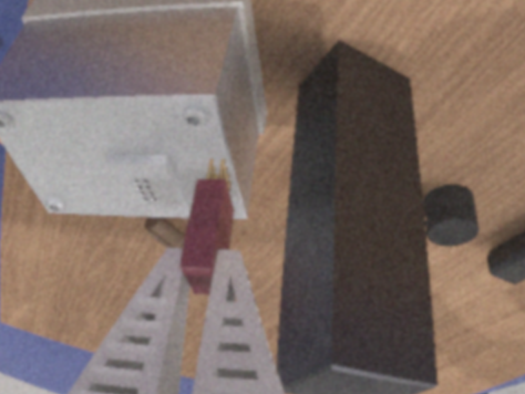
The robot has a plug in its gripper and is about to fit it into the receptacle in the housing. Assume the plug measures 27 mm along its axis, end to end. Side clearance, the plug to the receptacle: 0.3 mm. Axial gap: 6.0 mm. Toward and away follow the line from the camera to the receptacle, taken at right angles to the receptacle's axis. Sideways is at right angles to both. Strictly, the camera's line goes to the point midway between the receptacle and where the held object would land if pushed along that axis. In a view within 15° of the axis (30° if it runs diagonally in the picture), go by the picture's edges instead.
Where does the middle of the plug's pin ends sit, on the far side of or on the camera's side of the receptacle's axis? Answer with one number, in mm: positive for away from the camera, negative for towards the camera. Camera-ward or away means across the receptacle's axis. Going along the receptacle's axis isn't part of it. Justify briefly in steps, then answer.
Leading end at (220, 171), receptacle at (145, 190)
Gap along the axis ≈ 6.0 mm
Pushed straight in, it lands at (224, 150)
Its miss has a component of 58.5 px towards the camera
Scale that way ≈ 2.47 px/mm
Offset = 58.5 / 2.47 = 23.7 mm
Answer: -23.7

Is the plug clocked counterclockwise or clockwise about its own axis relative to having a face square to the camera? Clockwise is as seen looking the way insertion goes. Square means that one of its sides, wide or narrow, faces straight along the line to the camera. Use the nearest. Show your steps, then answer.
Across its leading end, its midline runs from (213, 171) to (228, 171)
Square to the camera, that would run from (213, 169) to (228, 172)
So it's rolled about 17° counterclockwise
Answer: counterclockwise
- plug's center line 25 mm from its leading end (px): (203, 274)
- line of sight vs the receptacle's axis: 57°
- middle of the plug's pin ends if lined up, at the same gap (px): (140, 210)
